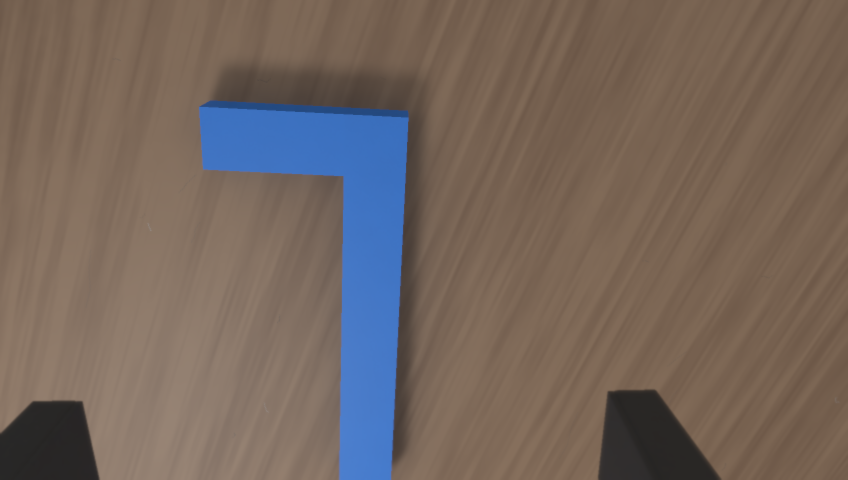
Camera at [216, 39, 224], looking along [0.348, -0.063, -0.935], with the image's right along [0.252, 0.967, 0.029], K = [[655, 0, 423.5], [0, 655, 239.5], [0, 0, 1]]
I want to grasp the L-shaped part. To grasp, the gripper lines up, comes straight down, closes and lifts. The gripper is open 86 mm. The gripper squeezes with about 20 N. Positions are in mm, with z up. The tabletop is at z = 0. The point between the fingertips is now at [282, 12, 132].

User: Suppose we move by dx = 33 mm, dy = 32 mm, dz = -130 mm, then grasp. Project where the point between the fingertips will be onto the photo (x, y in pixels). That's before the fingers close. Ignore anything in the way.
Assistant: [487, 266]

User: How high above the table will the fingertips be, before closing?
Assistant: 3 mm

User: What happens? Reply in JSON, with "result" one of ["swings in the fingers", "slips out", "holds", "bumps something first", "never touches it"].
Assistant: {"result": "bumps something first"}

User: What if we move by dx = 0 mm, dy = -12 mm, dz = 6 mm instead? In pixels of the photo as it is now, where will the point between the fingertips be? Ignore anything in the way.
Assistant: [279, 478]

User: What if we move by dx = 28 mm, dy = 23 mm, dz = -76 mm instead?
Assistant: [473, 333]

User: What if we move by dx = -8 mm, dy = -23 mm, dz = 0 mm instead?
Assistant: [202, 436]

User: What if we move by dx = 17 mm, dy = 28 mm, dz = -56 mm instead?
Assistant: [489, 327]

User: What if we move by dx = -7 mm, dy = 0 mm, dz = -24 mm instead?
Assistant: [349, 335]

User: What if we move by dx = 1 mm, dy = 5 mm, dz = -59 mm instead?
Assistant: [389, 291]
